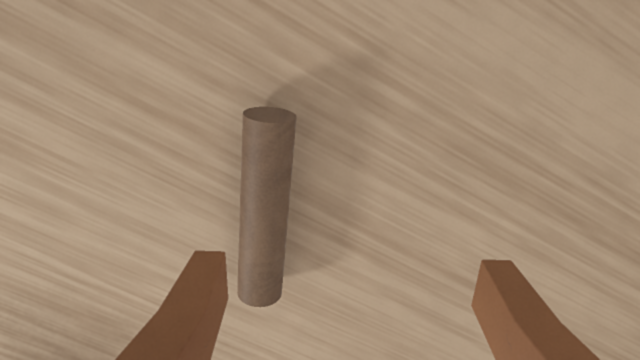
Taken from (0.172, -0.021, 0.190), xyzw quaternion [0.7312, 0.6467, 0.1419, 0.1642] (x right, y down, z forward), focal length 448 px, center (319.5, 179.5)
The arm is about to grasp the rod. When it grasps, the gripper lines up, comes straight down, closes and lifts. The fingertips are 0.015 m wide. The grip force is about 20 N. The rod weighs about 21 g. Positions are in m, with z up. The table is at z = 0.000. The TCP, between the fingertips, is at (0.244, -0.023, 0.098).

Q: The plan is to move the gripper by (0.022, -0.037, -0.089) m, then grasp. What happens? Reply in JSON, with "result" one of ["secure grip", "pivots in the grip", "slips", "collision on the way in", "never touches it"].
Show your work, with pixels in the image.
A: Open fingertips: (194, 204) and (332, 208)
Their height above the table: 0.009 m
Way in: clear.
The fingers overlap it by 0.013 m from their tips.
Width at the pads: 0.022 m
Once gripped, the pads press on it head-on.
Weight: about 21 g
Center of mass: (264, 211), 0.002 m horizontally from the middle of where it's gripped
The pads can hold that.
Answer: {"result": "secure grip"}
